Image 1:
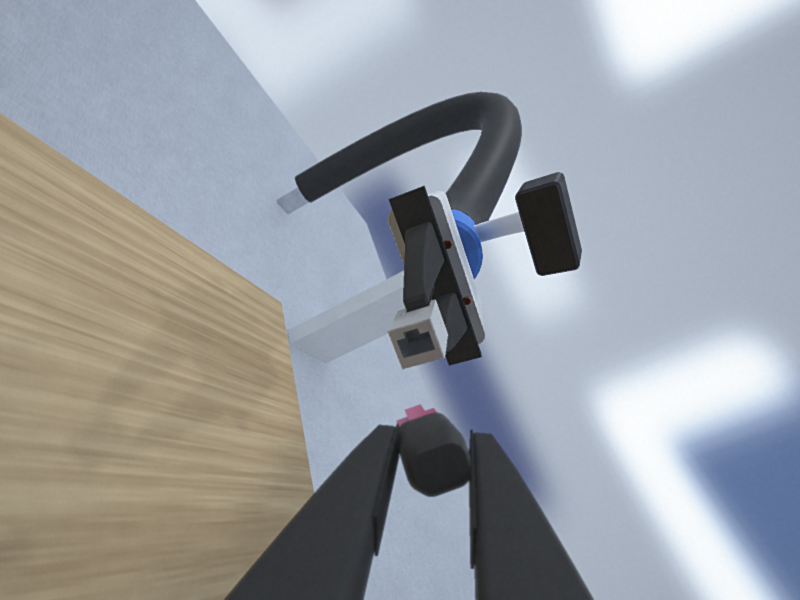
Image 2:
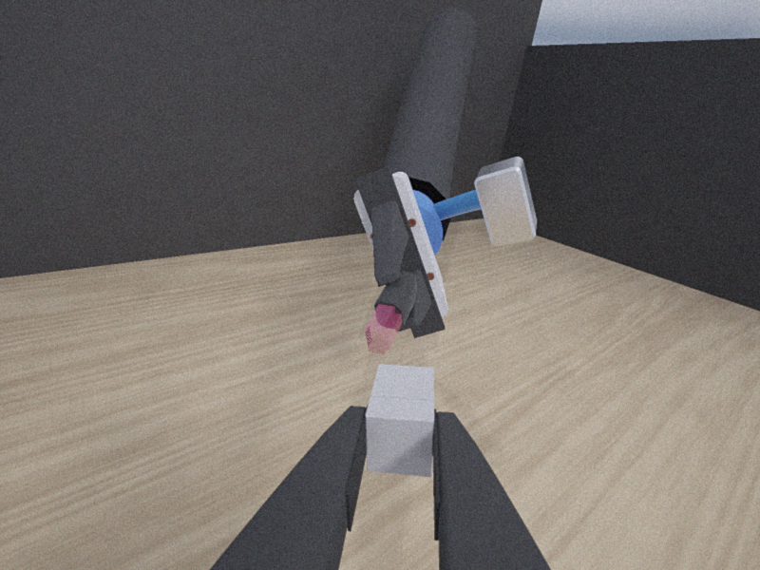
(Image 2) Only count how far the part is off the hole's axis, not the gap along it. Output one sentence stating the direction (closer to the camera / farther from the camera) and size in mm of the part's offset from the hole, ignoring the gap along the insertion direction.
The part is 2.7 mm farther from the camera.
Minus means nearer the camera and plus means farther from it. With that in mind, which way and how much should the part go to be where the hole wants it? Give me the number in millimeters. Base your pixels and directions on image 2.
-2.7 mm
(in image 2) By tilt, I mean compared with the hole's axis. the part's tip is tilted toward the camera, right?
no
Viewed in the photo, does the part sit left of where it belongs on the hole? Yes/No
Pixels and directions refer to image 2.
Yes
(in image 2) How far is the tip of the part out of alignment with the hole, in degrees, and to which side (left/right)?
10 degrees, left
